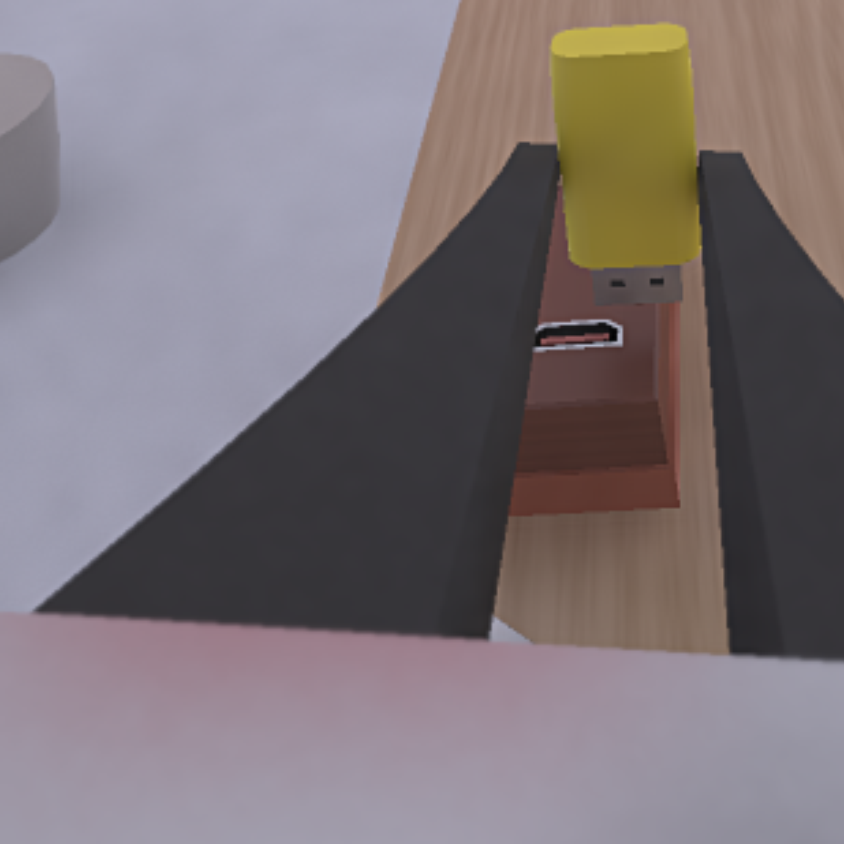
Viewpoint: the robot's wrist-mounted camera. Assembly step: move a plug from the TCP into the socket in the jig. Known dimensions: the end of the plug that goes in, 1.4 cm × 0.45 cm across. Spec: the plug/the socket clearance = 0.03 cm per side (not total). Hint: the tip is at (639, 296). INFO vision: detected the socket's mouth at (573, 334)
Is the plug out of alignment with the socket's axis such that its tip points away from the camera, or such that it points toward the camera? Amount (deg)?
Toward, 1.7 deg
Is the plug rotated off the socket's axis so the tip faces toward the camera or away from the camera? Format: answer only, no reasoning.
Toward
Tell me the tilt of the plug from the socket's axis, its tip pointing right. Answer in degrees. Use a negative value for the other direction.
-3.7
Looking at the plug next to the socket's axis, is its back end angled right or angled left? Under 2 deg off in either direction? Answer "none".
Right
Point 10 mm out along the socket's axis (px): (564, 285)
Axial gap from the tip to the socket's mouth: 6.5 mm
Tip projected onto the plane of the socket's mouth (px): (644, 328)
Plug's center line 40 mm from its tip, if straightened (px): (604, 77)
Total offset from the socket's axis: 11.5 mm
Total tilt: 4.1 deg
